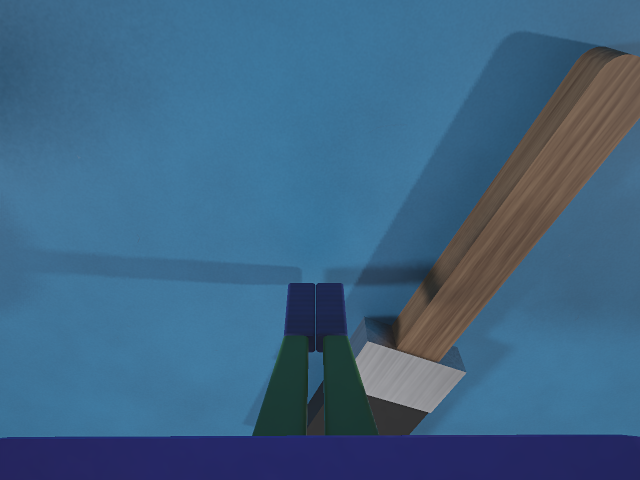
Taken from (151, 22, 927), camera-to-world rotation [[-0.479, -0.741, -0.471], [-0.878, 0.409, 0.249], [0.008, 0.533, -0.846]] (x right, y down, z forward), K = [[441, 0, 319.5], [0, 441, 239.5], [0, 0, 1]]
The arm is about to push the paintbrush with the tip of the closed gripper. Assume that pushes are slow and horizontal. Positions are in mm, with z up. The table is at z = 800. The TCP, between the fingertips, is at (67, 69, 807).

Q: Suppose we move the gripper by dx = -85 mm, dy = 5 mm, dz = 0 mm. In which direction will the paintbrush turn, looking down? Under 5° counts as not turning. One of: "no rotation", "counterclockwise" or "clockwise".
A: counterclockwise

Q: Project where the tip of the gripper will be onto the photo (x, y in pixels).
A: (400, 428)

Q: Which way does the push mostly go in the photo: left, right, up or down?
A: down

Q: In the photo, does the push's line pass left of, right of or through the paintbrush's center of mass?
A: Left of it
